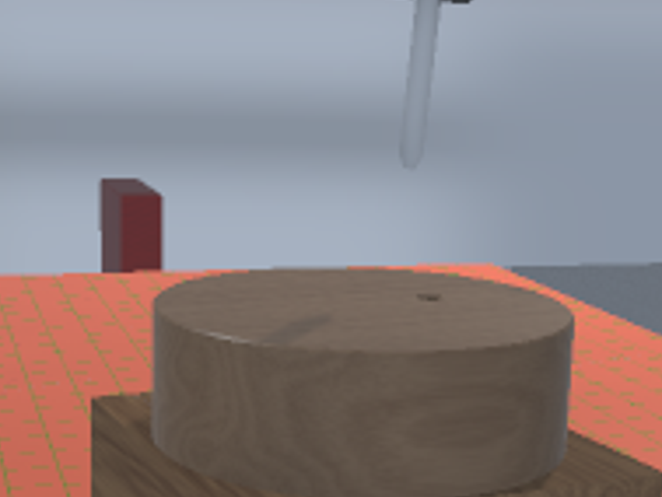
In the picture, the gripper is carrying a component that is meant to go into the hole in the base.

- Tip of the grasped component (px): x=409, y=168
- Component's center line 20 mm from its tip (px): x=420, y=69
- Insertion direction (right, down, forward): [-0.02, 0.98, 0.21]
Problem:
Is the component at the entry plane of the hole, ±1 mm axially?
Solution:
No
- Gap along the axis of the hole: 23.6 mm
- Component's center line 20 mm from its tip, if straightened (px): x=413, y=68
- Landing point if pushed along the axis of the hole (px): x=404, y=282
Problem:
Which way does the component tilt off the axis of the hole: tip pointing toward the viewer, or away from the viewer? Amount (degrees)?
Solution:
Away, 4°
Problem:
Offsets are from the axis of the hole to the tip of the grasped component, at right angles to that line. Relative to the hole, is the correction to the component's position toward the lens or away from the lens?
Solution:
Toward the lens
